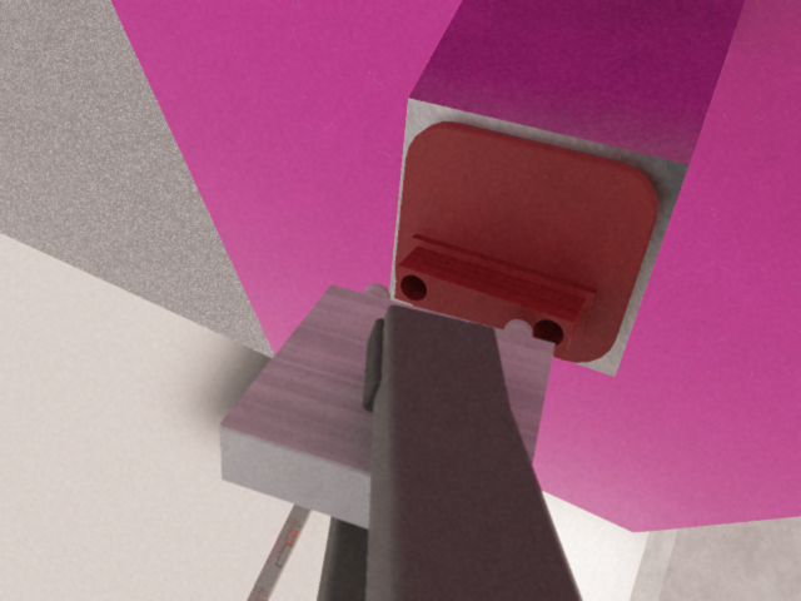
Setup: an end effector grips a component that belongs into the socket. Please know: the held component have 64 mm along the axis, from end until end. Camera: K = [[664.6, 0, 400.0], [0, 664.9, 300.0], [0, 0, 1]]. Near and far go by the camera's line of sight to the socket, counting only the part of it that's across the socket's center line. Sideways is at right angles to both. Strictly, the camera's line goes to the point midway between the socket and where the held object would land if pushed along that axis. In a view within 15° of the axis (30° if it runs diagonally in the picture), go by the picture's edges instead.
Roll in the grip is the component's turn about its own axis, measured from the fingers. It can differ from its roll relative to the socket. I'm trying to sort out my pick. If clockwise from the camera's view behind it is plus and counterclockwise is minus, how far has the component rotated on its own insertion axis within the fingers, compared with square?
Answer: -12°
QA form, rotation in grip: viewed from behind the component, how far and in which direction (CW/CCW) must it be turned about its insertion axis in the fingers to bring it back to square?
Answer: 12° CW
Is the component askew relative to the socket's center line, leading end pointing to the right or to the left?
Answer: Left
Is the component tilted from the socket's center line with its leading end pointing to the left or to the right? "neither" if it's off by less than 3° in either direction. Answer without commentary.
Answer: Left
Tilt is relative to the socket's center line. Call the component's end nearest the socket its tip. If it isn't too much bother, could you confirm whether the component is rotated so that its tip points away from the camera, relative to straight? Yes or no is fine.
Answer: Yes
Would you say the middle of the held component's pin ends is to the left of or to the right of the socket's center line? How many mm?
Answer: 6 mm left
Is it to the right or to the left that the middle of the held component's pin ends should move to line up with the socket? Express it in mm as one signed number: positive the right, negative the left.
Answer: +6
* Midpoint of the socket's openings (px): (478, 309)
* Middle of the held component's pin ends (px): (447, 311)
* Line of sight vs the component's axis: 34°
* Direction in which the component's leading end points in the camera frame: [0.29, -0.49, 0.82]
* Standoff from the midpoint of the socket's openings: 5 mm
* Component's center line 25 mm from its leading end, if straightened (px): (404, 365)
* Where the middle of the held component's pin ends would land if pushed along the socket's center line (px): (454, 301)
